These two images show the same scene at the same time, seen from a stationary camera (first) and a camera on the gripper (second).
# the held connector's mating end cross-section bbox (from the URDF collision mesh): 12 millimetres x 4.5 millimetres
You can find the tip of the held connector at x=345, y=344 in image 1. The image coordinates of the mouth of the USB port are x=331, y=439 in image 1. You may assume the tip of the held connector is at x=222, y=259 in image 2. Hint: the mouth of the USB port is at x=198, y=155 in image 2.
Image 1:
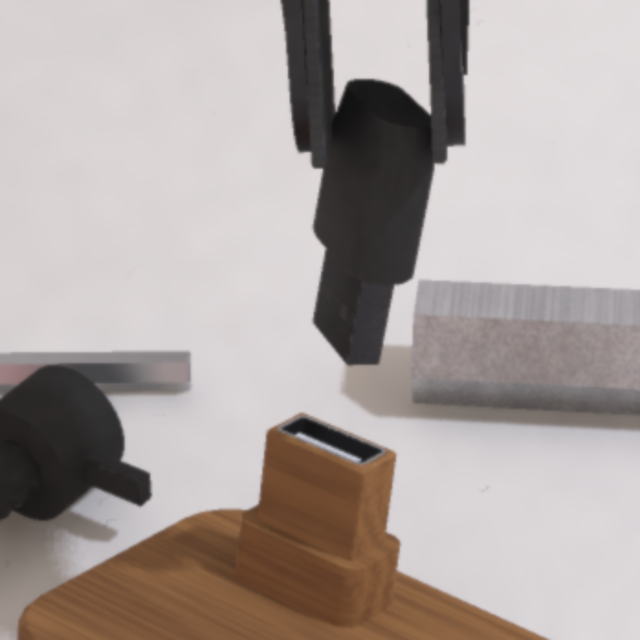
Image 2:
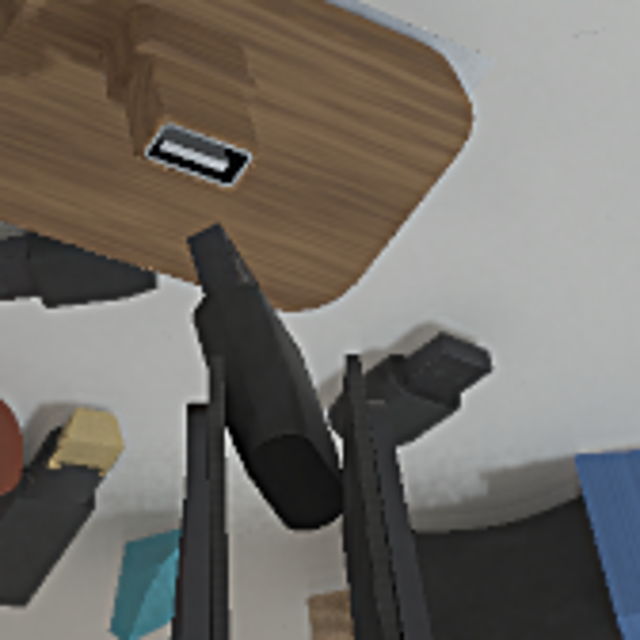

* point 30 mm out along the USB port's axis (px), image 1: x=358, y=221

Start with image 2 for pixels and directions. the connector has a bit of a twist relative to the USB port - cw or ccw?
cw

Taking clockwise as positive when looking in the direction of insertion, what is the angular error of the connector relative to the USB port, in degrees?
34°

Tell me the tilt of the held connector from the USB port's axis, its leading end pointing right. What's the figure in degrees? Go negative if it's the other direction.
-3

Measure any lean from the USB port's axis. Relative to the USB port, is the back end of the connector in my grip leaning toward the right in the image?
Yes
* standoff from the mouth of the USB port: 1.5 cm
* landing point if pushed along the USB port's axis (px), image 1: x=331, y=452

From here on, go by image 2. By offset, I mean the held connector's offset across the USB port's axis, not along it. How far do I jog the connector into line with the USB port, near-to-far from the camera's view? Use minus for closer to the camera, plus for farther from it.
-3 mm

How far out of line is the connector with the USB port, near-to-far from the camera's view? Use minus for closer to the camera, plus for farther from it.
+3 mm
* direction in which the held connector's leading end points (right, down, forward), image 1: [-0.13, 0.91, 0.40]

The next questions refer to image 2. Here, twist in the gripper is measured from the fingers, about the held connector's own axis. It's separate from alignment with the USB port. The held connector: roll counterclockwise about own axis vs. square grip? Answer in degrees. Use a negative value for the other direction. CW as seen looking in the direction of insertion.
+24
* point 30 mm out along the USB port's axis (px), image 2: x=245, y=337
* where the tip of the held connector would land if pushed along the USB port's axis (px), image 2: x=200, y=175
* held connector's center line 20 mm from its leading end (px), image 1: x=373, y=194
